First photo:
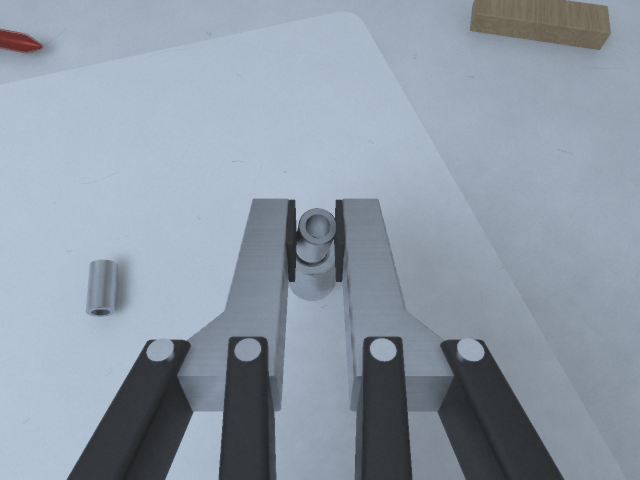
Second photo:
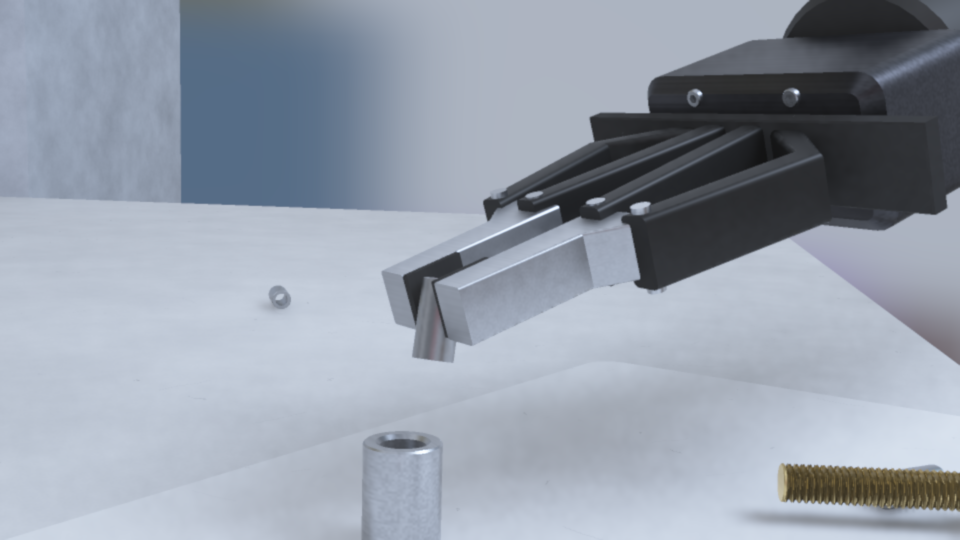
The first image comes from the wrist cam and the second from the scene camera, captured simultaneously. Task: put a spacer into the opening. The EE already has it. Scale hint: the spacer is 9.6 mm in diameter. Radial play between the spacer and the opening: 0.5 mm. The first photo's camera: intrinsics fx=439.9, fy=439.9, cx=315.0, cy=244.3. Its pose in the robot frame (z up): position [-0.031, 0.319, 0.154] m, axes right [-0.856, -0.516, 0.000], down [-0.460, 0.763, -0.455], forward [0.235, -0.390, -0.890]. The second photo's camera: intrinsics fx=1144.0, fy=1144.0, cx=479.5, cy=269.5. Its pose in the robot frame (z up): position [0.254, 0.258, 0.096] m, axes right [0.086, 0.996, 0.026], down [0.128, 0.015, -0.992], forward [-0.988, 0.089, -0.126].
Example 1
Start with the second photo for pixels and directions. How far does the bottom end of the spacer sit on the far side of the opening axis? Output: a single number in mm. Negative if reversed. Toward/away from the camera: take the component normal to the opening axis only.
4

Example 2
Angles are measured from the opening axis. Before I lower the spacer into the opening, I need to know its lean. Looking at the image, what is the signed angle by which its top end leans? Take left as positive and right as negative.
-7°

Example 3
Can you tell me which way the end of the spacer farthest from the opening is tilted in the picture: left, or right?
Right

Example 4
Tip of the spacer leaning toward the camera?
Yes

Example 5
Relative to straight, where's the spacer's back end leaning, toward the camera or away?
It's leaning away from the camera.
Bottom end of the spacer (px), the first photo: (311, 246)
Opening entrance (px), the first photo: (311, 249)
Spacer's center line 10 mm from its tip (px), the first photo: (314, 236)
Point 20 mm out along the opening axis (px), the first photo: (310, 218)
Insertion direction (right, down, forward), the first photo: [0.00, 0.46, 0.89]
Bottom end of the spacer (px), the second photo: (432, 360)
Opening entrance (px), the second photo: (403, 441)
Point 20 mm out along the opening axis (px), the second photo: (404, 354)
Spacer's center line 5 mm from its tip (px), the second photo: (435, 338)
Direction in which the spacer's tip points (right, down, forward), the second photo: [-0.13, 0.99, -0.06]
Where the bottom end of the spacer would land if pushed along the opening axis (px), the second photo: (431, 436)
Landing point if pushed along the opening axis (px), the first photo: (312, 271)

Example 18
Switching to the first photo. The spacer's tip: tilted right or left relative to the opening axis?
Left

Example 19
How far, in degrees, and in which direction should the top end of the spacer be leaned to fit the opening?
5° to the left

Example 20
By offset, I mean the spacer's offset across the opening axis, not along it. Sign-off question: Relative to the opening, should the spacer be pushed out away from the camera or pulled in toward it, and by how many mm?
Out away from the camera, 8 mm

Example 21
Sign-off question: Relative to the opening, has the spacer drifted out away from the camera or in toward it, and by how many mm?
In toward the camera, 8 mm
